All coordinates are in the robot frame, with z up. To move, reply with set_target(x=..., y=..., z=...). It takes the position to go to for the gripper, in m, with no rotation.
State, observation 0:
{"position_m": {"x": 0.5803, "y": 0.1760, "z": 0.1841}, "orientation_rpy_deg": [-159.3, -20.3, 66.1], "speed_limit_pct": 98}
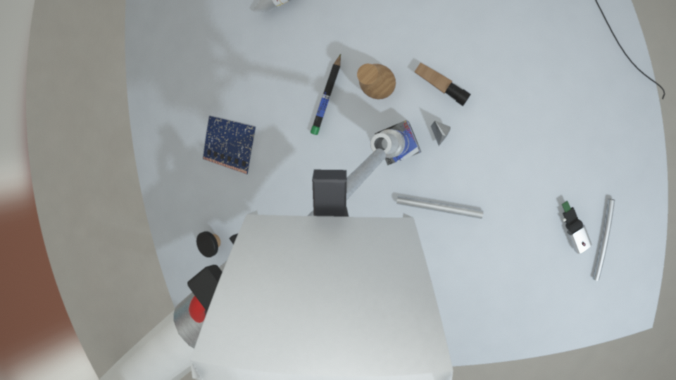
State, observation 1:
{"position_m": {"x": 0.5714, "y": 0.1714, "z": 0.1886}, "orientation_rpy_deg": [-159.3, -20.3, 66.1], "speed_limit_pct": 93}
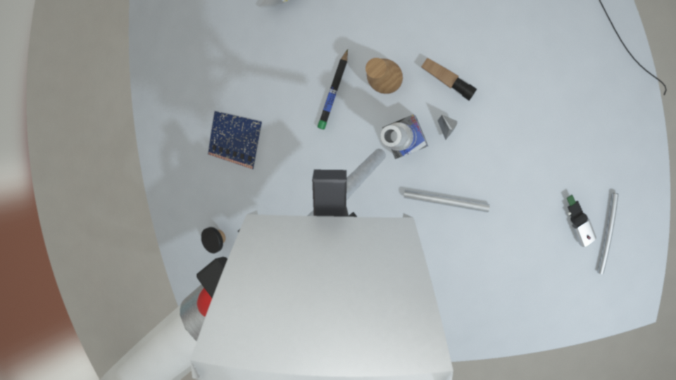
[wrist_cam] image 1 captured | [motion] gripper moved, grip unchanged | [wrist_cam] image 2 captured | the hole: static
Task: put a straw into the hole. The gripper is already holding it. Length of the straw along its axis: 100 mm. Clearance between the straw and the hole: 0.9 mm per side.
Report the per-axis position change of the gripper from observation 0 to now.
{"x": -0.0089, "y": -0.0046, "z": 0.0045}

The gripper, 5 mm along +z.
set_target(x=0.5714, y=0.1714, z=0.1936)
